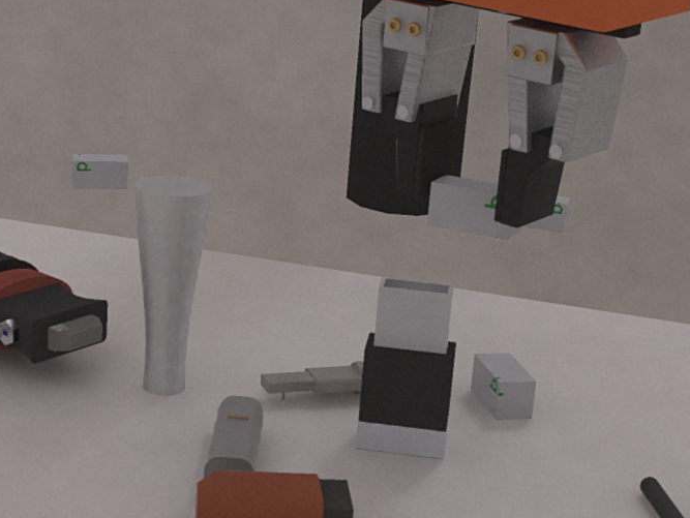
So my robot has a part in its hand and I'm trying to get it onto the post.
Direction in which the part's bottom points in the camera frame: [-0.07, 0.96, 0.28]
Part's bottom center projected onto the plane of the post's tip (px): [467, 288]

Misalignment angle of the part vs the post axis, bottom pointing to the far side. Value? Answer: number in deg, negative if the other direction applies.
-2.7

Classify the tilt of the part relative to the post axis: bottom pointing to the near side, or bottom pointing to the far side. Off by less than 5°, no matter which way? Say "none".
none

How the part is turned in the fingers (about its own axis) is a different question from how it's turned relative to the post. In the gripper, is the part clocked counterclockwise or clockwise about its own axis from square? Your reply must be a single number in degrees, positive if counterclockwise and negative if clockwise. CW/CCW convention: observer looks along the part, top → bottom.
14.3
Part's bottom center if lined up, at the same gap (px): [422, 225]

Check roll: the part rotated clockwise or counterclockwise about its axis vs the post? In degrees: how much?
Clockwise, 17.1°
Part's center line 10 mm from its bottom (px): [477, 200]
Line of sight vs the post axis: 71.5°

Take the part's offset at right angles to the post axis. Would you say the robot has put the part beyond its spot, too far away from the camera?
Yes
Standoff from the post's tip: 21.9 mm
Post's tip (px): [416, 285]
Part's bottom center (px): [474, 228]
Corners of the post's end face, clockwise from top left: [381, 277], [453, 285], [452, 294], [379, 286]
